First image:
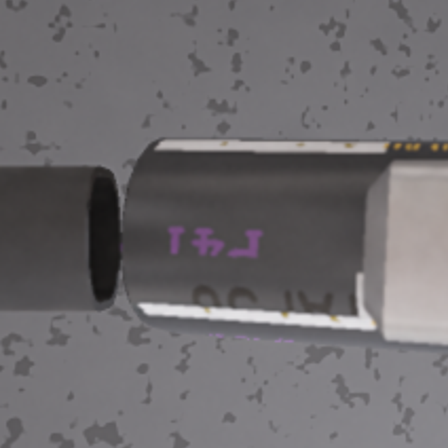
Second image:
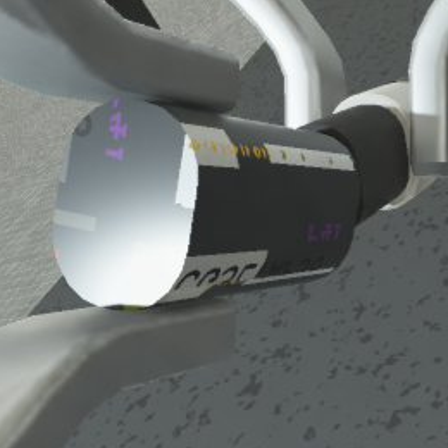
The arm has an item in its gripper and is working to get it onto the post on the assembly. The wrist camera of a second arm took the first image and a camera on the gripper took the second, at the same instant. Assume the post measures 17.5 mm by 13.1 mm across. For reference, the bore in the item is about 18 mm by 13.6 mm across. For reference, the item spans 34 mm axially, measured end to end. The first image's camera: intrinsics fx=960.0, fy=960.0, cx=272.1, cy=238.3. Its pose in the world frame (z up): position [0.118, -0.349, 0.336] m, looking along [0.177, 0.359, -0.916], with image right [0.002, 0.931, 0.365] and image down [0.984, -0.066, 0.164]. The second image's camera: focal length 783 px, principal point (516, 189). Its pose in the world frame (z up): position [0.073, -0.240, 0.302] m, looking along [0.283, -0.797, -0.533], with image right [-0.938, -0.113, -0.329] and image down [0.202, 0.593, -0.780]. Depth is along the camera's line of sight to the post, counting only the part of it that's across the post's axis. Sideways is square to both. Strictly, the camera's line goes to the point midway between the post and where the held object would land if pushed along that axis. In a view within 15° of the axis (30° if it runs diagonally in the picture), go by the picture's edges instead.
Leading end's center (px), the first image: (170, 238)
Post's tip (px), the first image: (105, 238)
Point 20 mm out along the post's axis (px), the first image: (322, 238)
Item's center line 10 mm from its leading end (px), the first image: (271, 243)
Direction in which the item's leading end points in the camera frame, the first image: [-0.96, -0.04, 0.29]
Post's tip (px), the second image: (320, 181)
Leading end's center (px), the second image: (304, 206)
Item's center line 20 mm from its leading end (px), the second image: (214, 205)
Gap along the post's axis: 5.8 mm
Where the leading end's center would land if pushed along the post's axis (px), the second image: (322, 195)
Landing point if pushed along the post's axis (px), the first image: (109, 238)
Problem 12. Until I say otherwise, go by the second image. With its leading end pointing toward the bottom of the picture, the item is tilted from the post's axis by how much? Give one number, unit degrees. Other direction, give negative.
16
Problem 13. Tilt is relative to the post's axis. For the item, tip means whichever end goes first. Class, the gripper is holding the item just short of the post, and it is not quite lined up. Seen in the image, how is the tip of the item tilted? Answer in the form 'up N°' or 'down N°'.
down 16°
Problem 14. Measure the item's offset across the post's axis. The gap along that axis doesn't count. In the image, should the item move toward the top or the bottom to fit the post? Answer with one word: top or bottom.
top
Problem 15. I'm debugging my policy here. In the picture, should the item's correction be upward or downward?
Upward
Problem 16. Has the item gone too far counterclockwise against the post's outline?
No
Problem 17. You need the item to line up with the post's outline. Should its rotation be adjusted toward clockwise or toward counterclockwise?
It should be adjusted toward counterclockwise.
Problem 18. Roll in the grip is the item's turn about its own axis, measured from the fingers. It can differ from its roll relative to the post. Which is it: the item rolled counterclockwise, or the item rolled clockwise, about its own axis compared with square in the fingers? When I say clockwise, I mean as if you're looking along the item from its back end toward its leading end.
Clockwise
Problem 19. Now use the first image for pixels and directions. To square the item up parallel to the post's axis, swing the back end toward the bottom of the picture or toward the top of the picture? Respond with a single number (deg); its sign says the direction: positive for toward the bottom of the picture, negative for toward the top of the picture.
-2
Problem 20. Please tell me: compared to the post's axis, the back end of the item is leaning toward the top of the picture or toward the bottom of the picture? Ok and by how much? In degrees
2° down
